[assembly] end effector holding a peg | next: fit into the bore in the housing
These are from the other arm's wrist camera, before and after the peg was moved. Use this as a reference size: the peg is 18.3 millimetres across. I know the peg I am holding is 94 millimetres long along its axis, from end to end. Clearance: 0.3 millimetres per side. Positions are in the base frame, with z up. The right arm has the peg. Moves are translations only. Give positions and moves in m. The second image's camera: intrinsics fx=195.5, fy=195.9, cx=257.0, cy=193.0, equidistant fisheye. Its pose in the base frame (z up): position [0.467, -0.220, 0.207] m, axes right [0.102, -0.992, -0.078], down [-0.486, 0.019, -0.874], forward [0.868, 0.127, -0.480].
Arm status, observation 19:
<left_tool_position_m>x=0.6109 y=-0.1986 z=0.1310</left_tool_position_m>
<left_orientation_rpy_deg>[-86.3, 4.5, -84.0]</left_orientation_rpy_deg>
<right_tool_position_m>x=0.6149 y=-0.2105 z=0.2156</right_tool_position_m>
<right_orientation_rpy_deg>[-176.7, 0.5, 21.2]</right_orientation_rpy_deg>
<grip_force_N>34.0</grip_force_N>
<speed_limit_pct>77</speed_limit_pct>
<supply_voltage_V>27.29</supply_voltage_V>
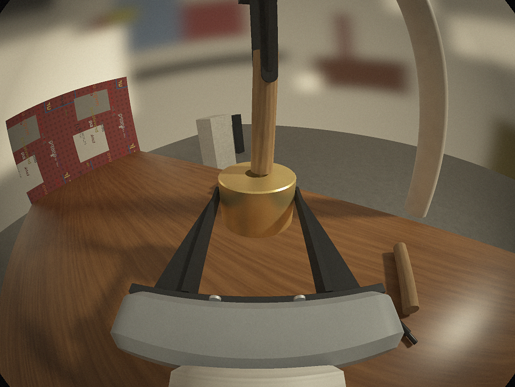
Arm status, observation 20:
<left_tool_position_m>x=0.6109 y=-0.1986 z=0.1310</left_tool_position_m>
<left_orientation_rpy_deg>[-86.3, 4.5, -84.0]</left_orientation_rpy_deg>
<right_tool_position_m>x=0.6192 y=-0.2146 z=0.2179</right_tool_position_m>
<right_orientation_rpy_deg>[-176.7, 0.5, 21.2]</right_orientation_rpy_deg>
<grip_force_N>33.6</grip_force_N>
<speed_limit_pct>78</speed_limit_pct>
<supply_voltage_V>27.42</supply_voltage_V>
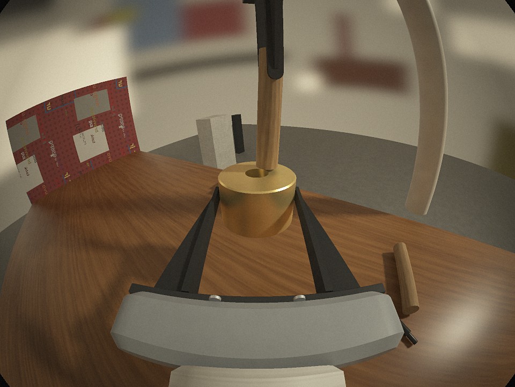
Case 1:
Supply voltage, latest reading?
27.42 V
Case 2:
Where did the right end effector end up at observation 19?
x=0.6149 y=-0.2105 z=0.2156
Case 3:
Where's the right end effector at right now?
x=0.6192 y=-0.2146 z=0.2179
